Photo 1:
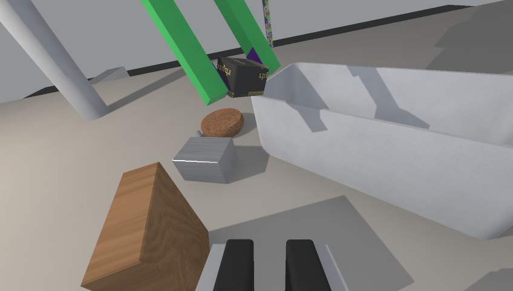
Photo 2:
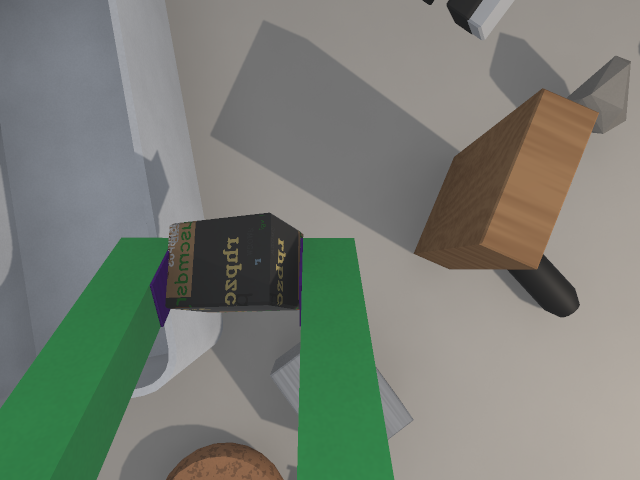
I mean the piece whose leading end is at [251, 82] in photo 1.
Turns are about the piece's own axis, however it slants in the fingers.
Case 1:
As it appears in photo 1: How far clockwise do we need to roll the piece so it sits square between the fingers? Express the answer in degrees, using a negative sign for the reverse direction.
-21
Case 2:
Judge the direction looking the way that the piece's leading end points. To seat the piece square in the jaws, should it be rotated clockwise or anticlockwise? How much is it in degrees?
21° clockwise
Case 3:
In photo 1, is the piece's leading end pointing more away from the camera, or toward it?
Toward
